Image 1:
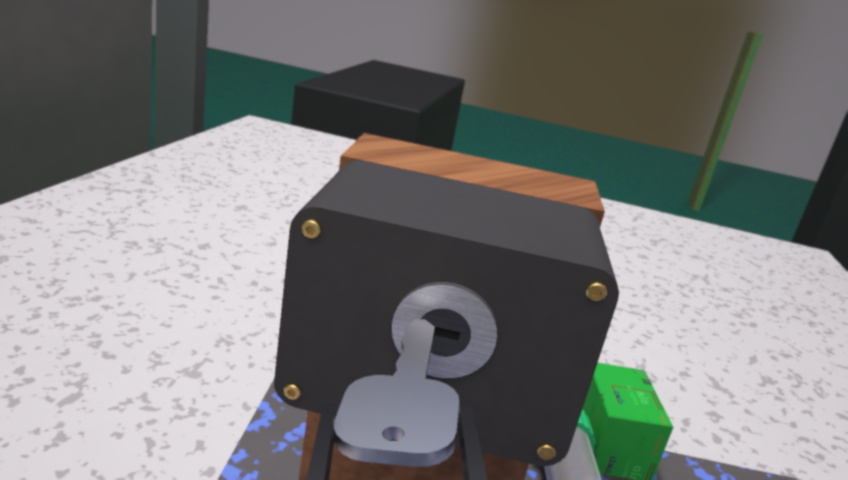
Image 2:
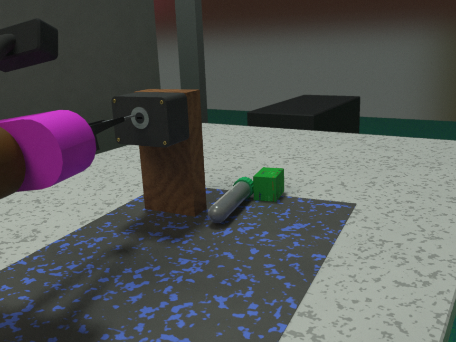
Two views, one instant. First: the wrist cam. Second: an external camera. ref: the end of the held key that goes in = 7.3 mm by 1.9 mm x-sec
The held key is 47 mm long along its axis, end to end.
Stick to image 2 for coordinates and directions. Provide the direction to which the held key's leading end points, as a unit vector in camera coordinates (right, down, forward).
[0.42, -0.27, 0.87]
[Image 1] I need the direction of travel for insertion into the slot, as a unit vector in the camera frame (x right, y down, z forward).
[0.14, -0.36, 0.92]
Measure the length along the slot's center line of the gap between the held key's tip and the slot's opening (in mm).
3.2 mm
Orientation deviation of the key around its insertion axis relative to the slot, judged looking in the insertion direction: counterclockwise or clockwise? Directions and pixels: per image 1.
counterclockwise
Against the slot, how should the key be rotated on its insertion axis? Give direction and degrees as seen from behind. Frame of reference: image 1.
Clockwise 8°
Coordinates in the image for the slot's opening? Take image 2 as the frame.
(139, 118)
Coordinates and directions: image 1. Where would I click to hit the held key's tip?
(420, 322)
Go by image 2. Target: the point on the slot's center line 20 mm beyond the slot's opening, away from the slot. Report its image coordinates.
(128, 121)
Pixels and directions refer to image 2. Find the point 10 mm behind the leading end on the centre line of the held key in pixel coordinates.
(128, 117)
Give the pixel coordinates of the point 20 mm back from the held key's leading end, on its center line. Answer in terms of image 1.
(409, 369)
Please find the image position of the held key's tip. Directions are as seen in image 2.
(133, 115)
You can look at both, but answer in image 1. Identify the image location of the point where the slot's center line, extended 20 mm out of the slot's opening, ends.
(433, 379)
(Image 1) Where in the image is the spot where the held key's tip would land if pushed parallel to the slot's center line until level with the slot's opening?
(422, 316)
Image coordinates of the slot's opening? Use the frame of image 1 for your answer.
(443, 332)
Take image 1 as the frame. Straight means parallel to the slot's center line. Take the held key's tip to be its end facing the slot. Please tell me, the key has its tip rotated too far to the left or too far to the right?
Too far to the left.
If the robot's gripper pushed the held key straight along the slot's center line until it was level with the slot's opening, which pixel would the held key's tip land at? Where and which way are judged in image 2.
(135, 115)
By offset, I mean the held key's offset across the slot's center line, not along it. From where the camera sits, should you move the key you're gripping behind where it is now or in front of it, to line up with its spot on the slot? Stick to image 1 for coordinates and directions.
Behind
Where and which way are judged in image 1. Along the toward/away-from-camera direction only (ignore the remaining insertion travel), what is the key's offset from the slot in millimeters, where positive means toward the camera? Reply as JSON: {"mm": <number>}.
{"mm": 2.8}
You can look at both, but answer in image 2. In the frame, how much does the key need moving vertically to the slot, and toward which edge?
4.4 mm, toward the bottom edge
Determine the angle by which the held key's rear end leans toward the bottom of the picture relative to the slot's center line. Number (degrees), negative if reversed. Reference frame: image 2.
1
